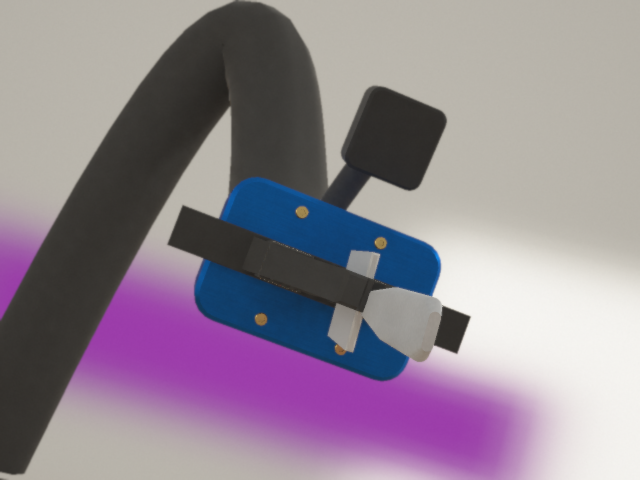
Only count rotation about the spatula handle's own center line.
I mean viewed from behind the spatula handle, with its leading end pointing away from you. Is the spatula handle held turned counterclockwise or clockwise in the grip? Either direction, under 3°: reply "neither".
Clockwise
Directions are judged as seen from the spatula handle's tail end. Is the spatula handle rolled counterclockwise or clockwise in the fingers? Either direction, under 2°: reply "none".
Clockwise
